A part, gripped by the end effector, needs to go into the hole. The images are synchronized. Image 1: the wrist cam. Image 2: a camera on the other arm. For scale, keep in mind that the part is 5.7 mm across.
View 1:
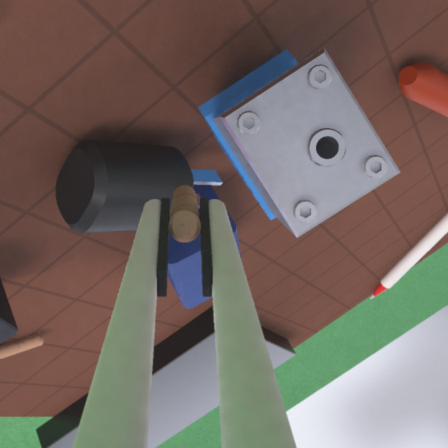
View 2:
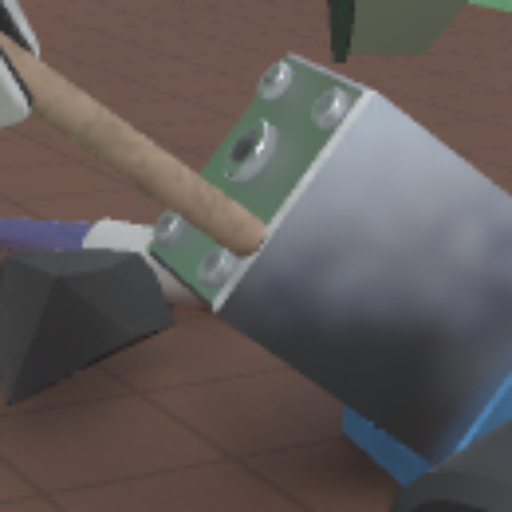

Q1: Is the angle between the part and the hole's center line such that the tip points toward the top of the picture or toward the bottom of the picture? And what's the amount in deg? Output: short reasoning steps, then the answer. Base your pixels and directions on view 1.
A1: Tip at [184, 196]
30 mm back along its center line: [184, 213]
If it were straight, that would be at [184, 213]
The difference has a component of 0.0 px toward the top of the picture
At about 4.87 px/mm, that's 0.0 / 4.87 = 0.0 mm
Its rear end leans asin(0.0 / 30) = 0° that way
Final answer: 0°
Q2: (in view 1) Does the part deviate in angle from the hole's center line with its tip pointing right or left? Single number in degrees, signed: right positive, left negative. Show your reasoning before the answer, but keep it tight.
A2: Tip at [184, 196]
30 mm back along its center line: [184, 213]
If it were straight, that would be at [184, 213]
The difference has a component of 0.0 px right
At about 4.92 px/mm, that's 0.0 / 4.92 = 0.0 mm
Its rear end leans asin(0.0 / 30) = 0° that way
Final answer: 0
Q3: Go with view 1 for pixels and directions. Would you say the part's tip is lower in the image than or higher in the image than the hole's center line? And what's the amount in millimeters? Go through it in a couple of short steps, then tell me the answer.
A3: Tip at [184, 196], hole at [327, 147]
Gap along the axis ≈ 7.3 mm
Pushed straight in, it lands at [184, 192]
Its miss has a component of 45.2 px toward the bottom of the picture
Scale that way ≈ 3.78 px/mm
Offset = 45.2 / 3.78 = 12.0 mm
Final answer: lower, 12.0 mm
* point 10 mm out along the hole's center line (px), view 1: [337, 149]
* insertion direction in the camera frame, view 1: [0.00, -0.12, 0.99]
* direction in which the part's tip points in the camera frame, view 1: [0.00, -0.12, 0.99]
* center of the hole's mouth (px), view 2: [243, 146]
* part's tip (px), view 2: [255, 243]
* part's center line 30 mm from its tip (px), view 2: [78, 116]
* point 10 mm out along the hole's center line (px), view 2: [194, 110]
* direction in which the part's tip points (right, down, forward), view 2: [0.76, 0.55, 0.35]
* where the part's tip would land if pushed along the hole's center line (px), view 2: [295, 272]
